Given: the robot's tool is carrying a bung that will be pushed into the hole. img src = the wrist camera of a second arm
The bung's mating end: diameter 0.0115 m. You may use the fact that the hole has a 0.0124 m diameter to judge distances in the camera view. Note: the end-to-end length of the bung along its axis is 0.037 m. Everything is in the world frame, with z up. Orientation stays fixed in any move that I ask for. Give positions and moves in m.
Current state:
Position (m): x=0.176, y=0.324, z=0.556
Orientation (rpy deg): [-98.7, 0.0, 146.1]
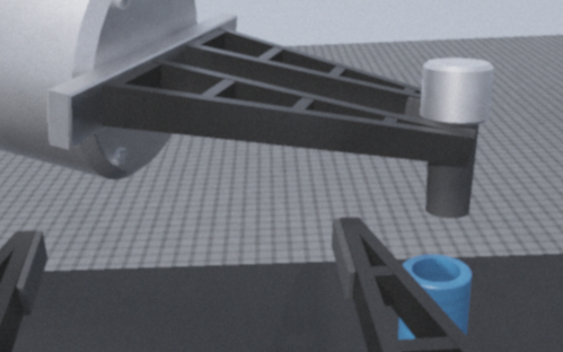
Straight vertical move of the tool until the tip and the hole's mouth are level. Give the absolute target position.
x=0.176, y=0.324, z=0.540
